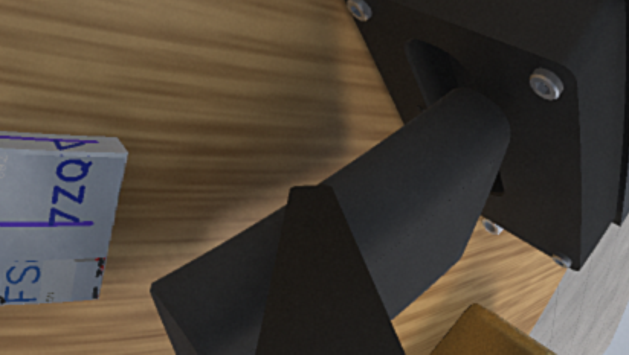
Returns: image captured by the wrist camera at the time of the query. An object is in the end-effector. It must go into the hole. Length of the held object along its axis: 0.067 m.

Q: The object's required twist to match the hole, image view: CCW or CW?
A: CCW
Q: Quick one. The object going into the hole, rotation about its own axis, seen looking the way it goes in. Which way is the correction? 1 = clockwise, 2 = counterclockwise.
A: 2
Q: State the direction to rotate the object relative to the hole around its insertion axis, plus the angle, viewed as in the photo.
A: counterclockwise, 12°
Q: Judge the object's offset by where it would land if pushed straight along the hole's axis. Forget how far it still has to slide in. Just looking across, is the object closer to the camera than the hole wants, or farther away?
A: farther away
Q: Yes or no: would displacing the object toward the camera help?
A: Yes
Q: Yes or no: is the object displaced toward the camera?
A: No
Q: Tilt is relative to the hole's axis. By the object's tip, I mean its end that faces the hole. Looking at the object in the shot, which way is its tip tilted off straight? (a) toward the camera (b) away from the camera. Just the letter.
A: b
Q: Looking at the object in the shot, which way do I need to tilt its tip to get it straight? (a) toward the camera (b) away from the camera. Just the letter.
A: a
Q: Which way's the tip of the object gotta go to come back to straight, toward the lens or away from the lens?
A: Toward
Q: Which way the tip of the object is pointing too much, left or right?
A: It points too much to the right.
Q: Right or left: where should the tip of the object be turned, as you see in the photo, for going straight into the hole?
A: left
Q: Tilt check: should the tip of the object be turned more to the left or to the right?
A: left
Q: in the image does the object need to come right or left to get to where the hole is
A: left
